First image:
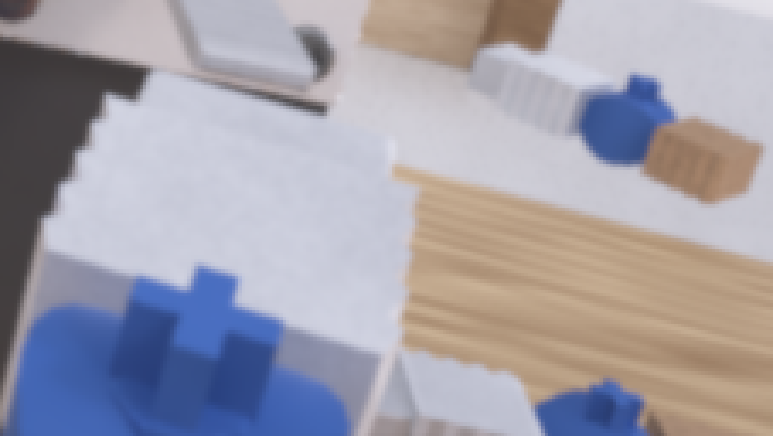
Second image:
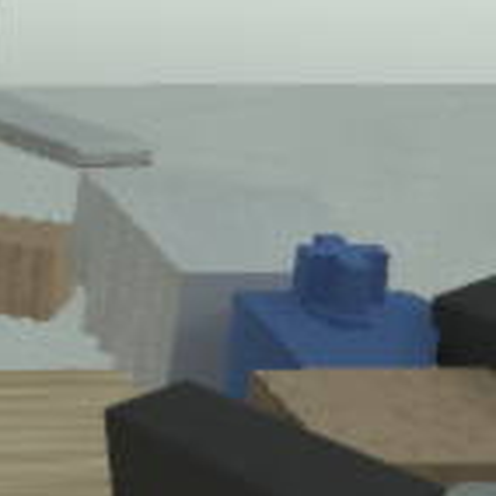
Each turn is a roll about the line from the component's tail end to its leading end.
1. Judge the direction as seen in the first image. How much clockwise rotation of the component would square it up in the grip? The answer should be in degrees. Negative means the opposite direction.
-10

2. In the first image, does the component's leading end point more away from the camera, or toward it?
away

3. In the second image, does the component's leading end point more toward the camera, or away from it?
away

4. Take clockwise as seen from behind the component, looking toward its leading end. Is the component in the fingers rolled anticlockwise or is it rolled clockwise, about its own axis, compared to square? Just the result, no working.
clockwise

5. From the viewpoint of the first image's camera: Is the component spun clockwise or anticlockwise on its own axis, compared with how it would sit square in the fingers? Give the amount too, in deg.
clockwise, 10°
